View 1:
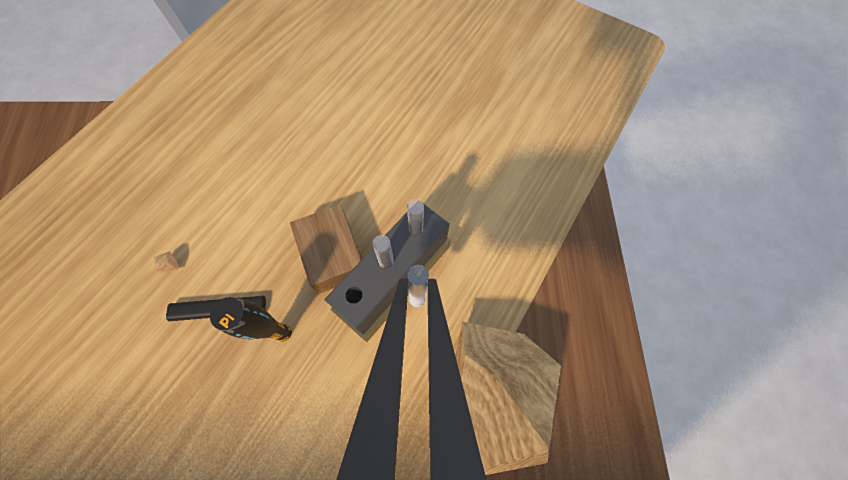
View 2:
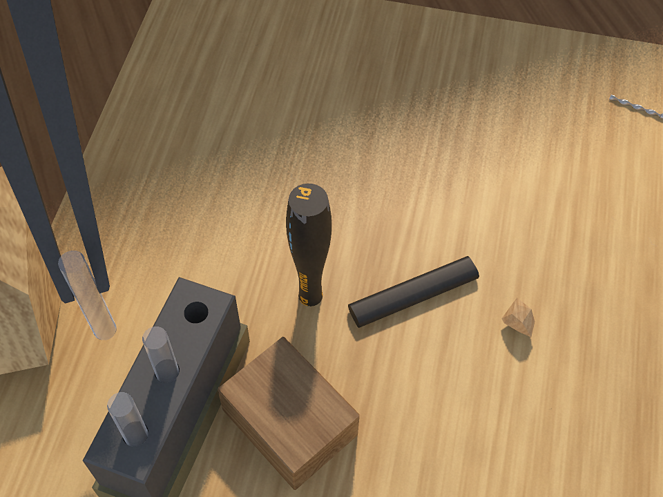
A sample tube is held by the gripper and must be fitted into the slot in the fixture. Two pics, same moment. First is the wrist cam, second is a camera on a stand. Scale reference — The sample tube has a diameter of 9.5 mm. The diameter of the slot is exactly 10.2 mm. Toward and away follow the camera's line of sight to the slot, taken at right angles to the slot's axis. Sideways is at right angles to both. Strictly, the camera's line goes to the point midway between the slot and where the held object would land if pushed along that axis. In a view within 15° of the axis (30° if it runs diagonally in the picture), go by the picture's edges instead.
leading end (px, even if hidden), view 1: x=417, y=299
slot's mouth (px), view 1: x=354, y=295
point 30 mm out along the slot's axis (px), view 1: x=344, y=282
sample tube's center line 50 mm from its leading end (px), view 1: x=418, y=278
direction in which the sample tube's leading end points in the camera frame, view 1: [-0.03, 0.34, 0.94]
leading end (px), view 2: x=105, y=330
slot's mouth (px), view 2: x=196, y=312
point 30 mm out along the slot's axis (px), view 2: x=187, y=277
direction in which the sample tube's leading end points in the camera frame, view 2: [0.01, 0.52, 0.85]
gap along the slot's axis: 3 mm
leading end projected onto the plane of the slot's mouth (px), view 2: x=106, y=333
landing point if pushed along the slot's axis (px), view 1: x=417, y=300
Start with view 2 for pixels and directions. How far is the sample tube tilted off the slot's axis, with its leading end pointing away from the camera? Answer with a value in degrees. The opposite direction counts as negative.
0
